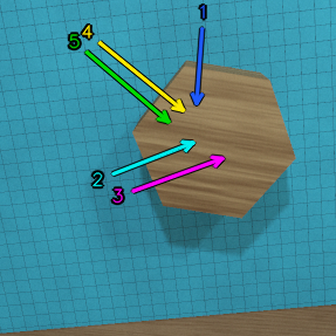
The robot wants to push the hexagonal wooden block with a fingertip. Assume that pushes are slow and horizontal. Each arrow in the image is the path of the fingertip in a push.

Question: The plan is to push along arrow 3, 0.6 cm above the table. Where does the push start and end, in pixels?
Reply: From (133, 190) to (222, 158)

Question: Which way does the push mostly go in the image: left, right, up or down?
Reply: right

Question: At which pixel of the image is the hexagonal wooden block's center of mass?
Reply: (213, 136)

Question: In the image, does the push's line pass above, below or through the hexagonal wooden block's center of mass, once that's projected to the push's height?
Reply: Below it

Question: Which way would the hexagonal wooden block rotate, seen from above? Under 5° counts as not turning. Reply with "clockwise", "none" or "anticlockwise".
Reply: anticlockwise
